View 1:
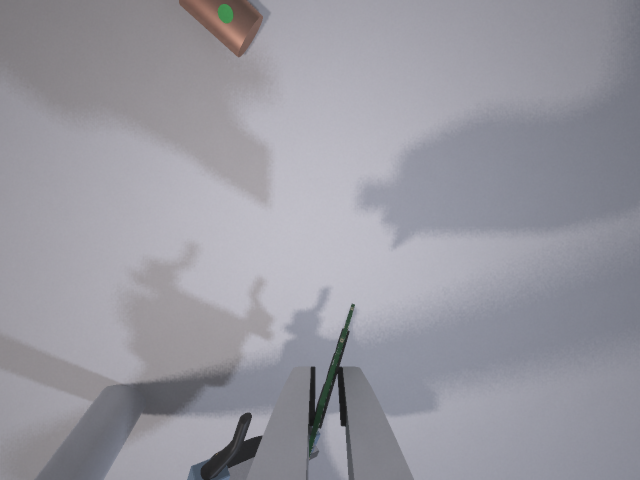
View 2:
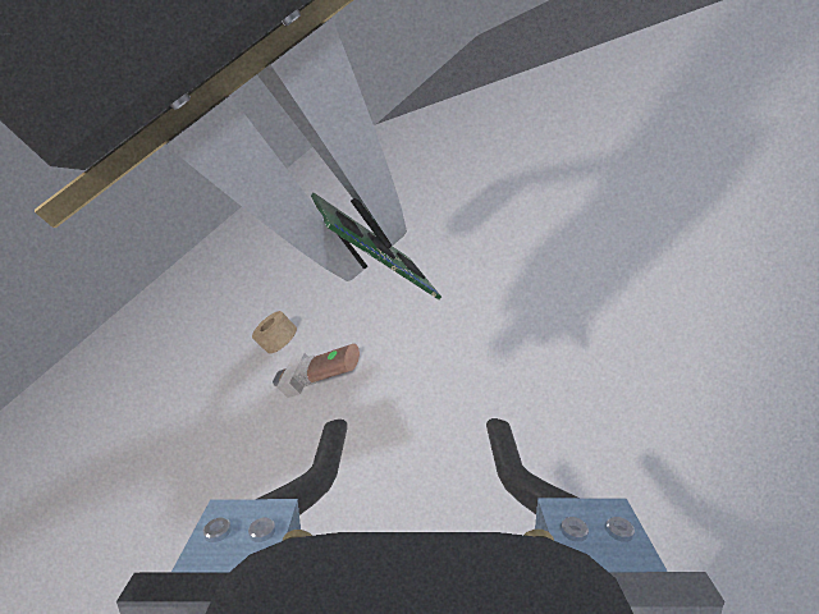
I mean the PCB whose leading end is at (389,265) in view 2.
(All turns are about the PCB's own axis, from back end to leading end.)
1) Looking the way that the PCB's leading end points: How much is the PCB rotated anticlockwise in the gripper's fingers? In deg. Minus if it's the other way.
-18
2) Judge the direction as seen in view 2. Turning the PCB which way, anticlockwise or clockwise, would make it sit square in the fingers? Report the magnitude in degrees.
18 degrees clockwise
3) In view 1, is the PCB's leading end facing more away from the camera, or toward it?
away
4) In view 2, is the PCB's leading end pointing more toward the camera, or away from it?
toward
